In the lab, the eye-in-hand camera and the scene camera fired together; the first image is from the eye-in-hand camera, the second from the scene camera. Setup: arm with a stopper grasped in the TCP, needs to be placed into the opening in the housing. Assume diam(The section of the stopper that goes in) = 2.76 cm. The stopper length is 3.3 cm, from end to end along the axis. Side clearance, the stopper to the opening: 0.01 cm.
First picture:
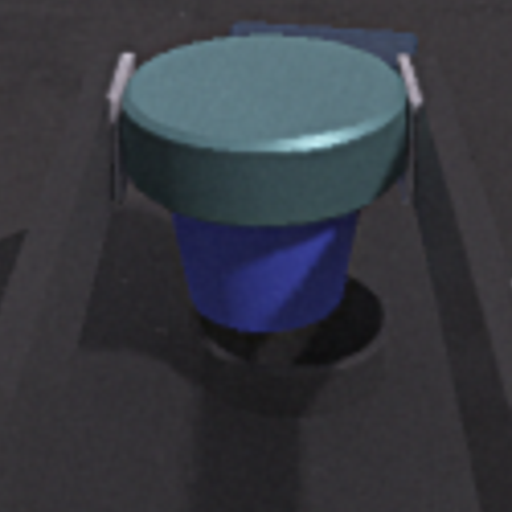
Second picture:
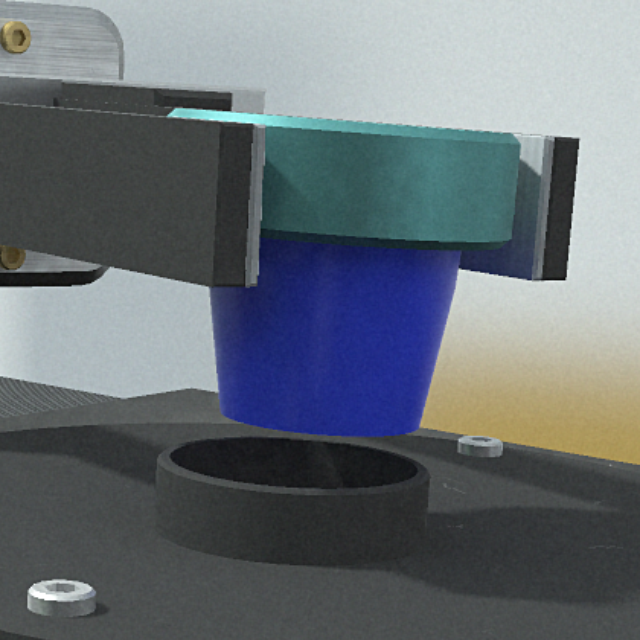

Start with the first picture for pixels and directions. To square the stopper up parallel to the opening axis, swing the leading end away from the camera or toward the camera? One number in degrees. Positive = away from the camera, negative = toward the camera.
0
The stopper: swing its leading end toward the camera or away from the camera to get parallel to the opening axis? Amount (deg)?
0 degrees
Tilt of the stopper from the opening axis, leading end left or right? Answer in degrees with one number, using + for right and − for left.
+1
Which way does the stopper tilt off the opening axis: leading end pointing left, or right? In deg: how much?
right, 1 degree
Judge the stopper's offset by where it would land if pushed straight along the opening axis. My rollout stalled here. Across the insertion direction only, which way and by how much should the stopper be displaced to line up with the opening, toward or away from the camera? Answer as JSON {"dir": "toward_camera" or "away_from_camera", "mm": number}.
{"dir": "away_from_camera", "mm": 0.6}
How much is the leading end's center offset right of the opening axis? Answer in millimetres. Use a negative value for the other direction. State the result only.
-3.8
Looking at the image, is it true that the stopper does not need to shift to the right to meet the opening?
No
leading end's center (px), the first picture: (266, 288)
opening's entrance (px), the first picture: (291, 312)
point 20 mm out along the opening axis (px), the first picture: (294, 194)
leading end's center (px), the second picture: (319, 418)
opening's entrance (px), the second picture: (293, 462)
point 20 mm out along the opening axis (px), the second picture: (304, 282)
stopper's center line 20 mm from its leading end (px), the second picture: (334, 239)
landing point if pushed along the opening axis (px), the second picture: (317, 458)
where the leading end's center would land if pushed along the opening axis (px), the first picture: (266, 314)
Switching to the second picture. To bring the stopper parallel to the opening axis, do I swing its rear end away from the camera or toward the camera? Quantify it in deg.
toward, 1 degree
